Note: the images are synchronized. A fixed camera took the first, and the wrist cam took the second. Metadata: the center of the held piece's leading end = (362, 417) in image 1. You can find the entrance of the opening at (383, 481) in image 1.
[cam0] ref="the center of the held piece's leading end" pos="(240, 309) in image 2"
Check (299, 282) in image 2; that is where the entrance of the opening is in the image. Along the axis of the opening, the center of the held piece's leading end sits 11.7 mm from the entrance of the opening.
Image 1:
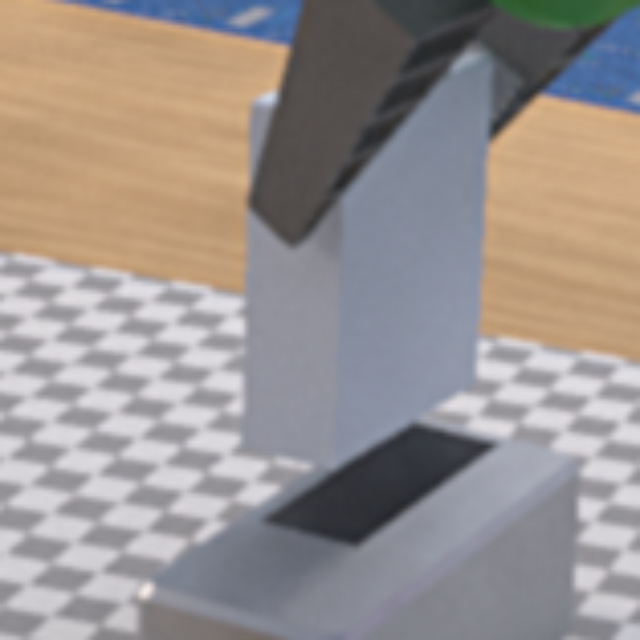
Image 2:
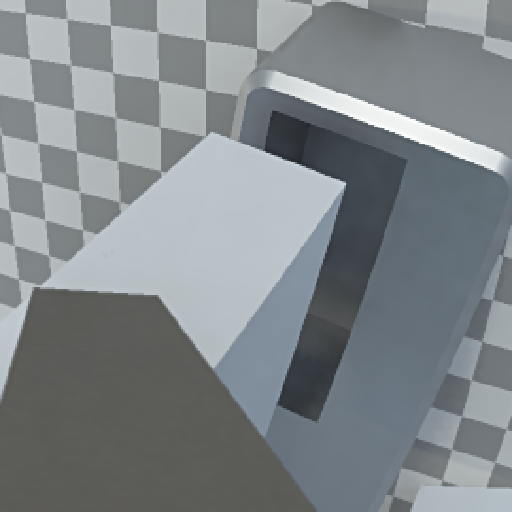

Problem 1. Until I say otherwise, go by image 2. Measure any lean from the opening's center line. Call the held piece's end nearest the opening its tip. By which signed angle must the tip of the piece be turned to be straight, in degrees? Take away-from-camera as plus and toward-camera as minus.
-2°

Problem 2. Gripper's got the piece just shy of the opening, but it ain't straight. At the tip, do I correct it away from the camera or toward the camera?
Toward
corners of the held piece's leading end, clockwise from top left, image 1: (246, 449), (390, 367), (471, 387), (331, 471)
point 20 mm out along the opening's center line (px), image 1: (386, 383)
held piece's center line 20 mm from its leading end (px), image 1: (366, 316)
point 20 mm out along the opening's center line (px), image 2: (250, 358)
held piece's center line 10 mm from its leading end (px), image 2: (212, 346)
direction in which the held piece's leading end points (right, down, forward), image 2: [0.53, -0.46, 0.71]
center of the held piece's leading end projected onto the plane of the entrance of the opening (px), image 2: (269, 267)
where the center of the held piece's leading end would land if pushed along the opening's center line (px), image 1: (360, 474)
